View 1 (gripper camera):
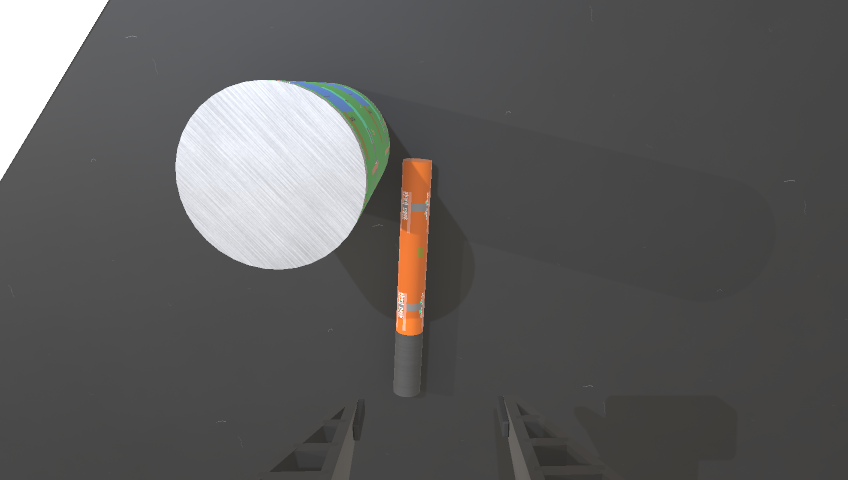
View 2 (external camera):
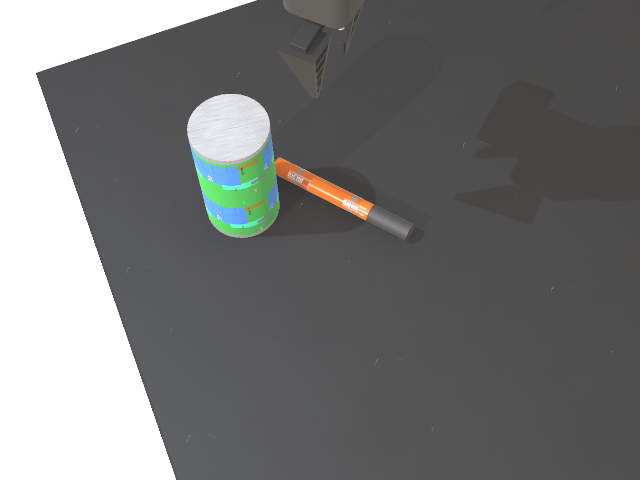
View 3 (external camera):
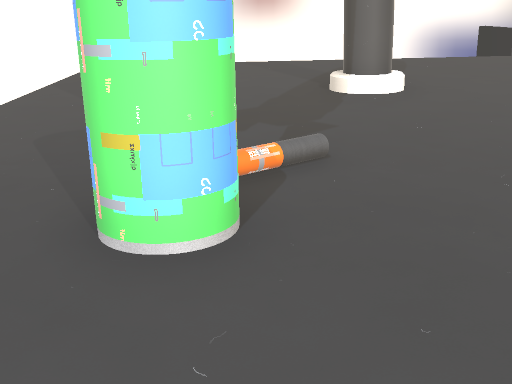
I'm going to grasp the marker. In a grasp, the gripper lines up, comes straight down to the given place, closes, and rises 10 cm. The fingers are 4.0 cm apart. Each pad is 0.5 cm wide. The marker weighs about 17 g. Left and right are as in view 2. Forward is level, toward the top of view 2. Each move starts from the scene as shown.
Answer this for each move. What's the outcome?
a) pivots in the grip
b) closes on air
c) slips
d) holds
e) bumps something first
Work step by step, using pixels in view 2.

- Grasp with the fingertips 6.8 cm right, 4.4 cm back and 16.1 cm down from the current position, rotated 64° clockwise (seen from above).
Open fingertips: (386, 226) and (431, 227)
Their height above the table: 0.2 cm
Way in: a finger hits the marker at (386, 217).
Answer: e

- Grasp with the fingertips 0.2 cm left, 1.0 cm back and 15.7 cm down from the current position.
Open fingertips: (319, 209) and (339, 176)
Their height above the table: 0.6 cm
Way in: clear.
The fingers overlap it by 1.0 cm from their tips.
Width at the pads: 1.6 cm
Once gripped, the pads press on it about 5° from head-on.
Weight: about 17 g
Center of mass: (342, 198), 1.3 cm horizontally from the middle of where it's gripped
The pads can hold that.
Answer: d

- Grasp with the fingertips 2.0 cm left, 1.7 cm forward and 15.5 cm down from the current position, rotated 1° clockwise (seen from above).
Open fingertips: (300, 183) and (321, 150)
Their height above the table: 0.9 cm
Way in: a finger hits the can at (269, 122).
Answer: e
